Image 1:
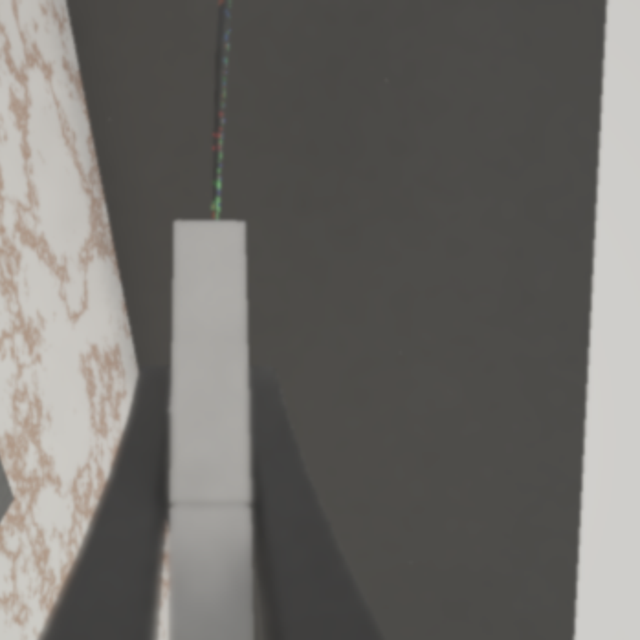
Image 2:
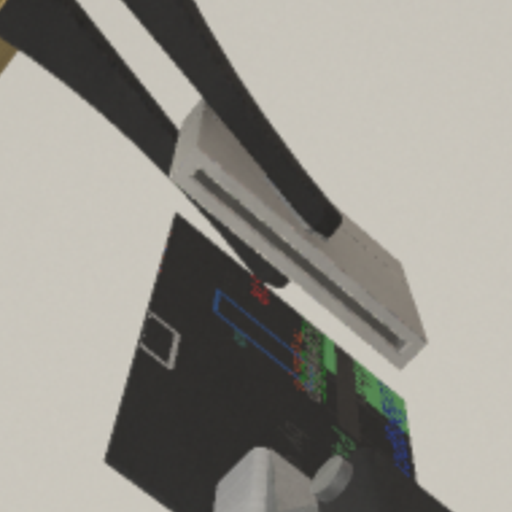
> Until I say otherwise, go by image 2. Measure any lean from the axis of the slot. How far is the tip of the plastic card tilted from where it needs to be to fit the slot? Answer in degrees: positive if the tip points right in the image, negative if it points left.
+2°

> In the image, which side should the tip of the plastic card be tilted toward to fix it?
Left

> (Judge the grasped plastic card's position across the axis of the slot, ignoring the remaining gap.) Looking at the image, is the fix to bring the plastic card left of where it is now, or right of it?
The fix is to bring it right.

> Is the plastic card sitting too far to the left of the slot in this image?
Yes

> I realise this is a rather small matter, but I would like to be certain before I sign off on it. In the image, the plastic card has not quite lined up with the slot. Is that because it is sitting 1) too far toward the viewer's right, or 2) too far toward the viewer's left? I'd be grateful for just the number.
2

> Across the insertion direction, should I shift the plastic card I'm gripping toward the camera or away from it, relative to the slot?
I should shift it away from the camera.

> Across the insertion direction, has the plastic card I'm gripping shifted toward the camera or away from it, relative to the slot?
It has shifted toward the camera.

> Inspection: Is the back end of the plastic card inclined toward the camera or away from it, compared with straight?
The back end is inclined 2° away from the camera.

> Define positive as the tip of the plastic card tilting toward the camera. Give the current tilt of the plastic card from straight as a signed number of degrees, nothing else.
2
